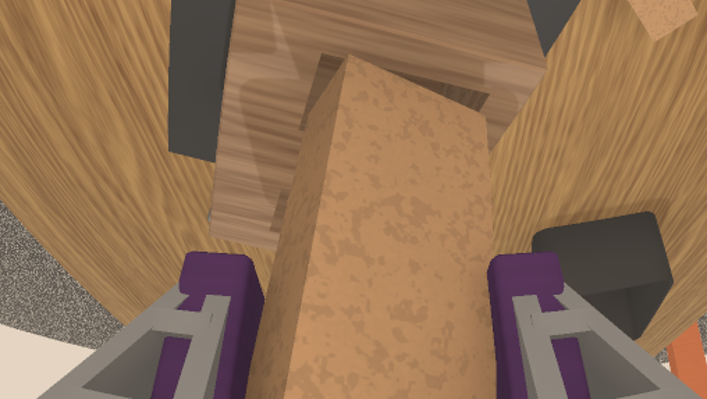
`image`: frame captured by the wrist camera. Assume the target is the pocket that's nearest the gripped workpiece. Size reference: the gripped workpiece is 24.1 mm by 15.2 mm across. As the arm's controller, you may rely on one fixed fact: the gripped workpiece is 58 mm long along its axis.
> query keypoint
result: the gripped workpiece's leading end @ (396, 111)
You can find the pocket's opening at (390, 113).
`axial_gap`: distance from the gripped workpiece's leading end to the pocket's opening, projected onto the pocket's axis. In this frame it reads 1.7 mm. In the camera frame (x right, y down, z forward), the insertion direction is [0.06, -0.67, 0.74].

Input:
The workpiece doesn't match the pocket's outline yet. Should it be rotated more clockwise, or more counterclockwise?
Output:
It should be rotated more counterclockwise.
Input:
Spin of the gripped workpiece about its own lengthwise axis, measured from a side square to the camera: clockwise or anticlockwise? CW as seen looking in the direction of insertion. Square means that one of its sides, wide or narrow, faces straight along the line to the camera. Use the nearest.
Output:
clockwise
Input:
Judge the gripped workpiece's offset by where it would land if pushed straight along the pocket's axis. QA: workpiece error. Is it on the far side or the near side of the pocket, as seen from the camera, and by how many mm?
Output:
Near side, 2.4 mm
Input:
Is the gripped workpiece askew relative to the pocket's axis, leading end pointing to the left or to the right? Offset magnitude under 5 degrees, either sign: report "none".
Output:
none
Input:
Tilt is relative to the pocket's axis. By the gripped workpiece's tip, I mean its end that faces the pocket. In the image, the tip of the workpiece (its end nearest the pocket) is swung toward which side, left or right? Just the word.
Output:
right
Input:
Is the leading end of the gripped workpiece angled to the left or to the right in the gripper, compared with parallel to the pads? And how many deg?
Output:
right, 5.4 degrees
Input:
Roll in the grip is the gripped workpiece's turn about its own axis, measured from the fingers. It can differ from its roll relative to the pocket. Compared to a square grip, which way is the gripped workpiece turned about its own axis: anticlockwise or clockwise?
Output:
clockwise
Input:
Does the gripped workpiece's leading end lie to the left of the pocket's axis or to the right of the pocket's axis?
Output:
right
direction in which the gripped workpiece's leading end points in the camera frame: [0.11, -0.66, 0.74]
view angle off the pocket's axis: 47.2 degrees
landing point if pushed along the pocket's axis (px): (396, 103)
